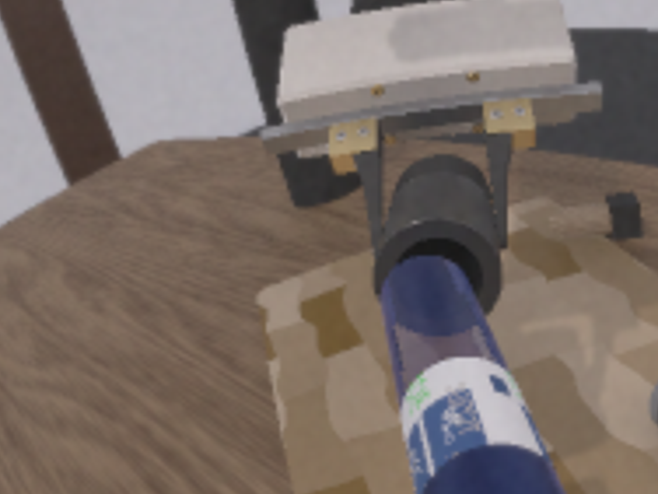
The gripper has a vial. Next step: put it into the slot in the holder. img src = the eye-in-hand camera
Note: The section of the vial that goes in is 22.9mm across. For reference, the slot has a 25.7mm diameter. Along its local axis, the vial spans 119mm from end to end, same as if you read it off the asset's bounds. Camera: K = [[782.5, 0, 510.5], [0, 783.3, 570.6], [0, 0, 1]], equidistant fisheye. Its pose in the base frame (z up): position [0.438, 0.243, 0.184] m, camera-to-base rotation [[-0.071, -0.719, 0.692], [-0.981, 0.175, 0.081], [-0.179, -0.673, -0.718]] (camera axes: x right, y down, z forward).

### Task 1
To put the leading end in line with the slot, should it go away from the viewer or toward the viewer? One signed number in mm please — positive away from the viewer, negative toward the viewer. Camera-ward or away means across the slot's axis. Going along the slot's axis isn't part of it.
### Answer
5.4
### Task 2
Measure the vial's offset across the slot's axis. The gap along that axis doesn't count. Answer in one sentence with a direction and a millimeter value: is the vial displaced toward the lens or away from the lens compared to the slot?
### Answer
It is displaced 5.4 mm toward the lens.
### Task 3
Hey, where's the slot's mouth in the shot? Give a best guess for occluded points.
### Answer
(437, 279)
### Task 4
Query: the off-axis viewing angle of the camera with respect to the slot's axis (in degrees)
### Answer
22°
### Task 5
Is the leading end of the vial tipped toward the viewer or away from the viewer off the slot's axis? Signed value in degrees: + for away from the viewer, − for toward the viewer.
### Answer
2
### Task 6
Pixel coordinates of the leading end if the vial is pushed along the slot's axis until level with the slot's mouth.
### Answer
(428, 261)
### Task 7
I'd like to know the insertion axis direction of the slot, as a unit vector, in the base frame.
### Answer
[1.00, 0.00, -0.05]
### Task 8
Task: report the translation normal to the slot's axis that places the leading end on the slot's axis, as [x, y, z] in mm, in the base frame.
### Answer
[-0.3, -1.3, -6.1]
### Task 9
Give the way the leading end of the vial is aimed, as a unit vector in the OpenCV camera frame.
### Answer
[-0.21, -0.66, 0.72]
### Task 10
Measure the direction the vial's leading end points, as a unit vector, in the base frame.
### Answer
[0.99, 0.15, -0.04]
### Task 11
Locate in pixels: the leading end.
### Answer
(425, 296)
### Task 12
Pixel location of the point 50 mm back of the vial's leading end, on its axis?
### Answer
(454, 388)
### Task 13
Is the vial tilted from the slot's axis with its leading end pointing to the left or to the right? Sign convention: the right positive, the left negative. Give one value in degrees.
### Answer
-8
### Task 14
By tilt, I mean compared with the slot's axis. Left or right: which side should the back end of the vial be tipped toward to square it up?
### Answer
Left
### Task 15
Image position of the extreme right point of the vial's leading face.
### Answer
(465, 296)
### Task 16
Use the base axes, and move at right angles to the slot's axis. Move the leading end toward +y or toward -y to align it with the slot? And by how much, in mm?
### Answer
-y, 1.3 mm
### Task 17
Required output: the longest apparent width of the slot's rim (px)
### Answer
90 px
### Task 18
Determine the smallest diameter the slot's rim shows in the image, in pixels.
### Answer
82 px
